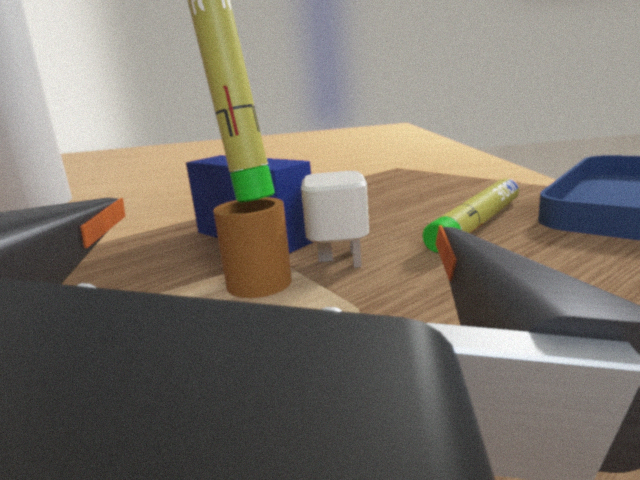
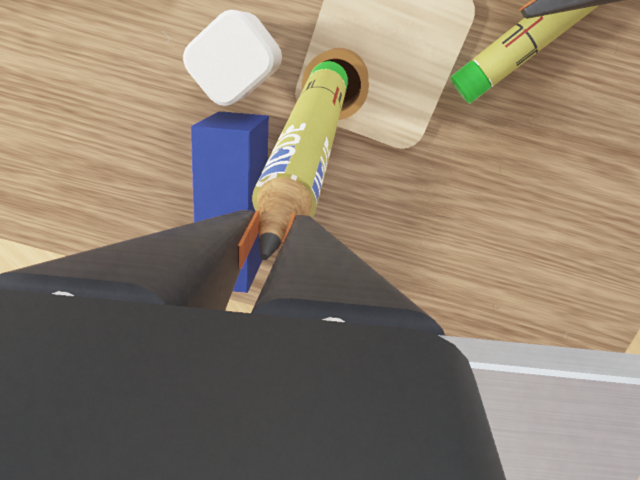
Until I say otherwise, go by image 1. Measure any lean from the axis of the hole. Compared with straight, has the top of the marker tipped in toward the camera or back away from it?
It has tipped 9.5 degrees back away from the camera.
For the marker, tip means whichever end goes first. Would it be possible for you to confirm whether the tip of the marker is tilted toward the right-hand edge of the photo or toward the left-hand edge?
It is tilted toward the right-hand edge.
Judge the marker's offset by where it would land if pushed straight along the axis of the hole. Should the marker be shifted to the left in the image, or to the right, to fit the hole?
It should be shifted to the left.
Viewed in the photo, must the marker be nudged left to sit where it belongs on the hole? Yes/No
Yes
